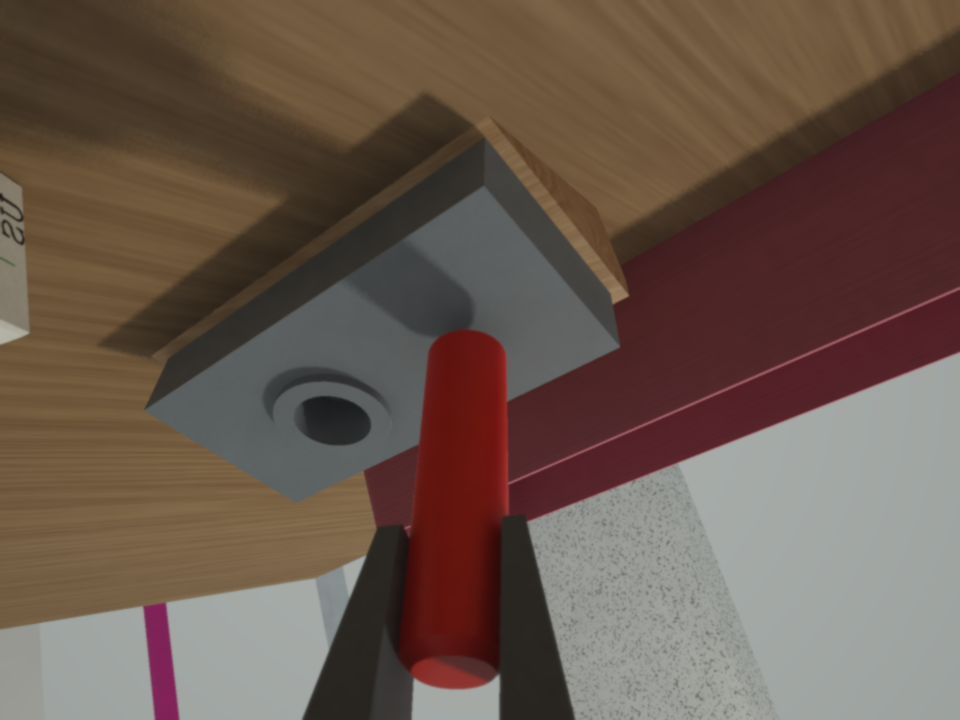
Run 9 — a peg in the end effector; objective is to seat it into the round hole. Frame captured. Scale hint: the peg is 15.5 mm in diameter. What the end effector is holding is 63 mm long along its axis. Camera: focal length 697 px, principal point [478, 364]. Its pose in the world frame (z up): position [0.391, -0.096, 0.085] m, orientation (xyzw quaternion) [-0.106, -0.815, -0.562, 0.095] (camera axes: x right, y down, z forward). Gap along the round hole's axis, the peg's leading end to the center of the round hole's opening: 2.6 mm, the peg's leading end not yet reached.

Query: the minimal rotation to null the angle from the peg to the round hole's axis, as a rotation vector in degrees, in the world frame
[0, 0, 0]
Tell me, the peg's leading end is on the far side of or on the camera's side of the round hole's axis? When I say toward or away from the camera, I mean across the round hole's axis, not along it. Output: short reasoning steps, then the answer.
Tip at [467, 351], round hole at [332, 421]
Gap along the axis ≈ 2.6 mm
Pushed straight in, it lands at [467, 342]
Its miss has a component of 95.7 px towards the camera
Scale that way ≈ 3.14 px/mm
Offset = 95.7 / 3.14 = 30.5 mm
Final answer: camera's side
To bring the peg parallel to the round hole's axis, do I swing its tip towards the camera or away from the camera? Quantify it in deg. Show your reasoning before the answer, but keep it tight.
Tip at [467, 351]
50 mm back along its center line: [457, 584]
If it were straight, that would be at [457, 586]
The difference has a component of 1.5 px towards the camera
At about 3.3 px/mm, that's 1.5 / 3.3 = 0.5 mm
Its back end leans asin(0.5 / 50) = 1° that way, so its tip points away from the camera
Final answer: 1 deg towards
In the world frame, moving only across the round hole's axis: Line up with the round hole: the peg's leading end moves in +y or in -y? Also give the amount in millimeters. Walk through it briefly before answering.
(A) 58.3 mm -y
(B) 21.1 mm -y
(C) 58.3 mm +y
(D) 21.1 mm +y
Move right ≈ -26.2 mm, along [-0.91, 0.22, 0.35]
Move away from the camera ≈ 30.5 mm, along [0.34, 0.88, 0.32]
y: -26.2 × 0.22 + 30.5 × 0.88 = 21.1 mm
Final answer: D
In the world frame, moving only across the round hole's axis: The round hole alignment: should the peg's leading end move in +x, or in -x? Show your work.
Move right ≈ -26.2 mm, along [-0.91, 0.22, 0.35]
Move away from the camera ≈ 30.5 mm, along [0.34, 0.88, 0.32]
x: -26.2 × -0.91 + 30.5 × 0.34 = 34.2 mm
Final answer: +x
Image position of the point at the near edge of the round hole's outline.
[333, 396]
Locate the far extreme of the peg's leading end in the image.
[462, 371]
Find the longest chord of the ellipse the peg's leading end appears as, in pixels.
58
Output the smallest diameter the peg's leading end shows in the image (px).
41
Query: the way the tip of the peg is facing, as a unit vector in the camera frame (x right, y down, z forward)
[0.02, -0.70, 0.71]
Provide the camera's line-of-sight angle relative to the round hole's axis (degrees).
51
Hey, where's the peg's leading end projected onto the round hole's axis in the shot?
[330, 430]
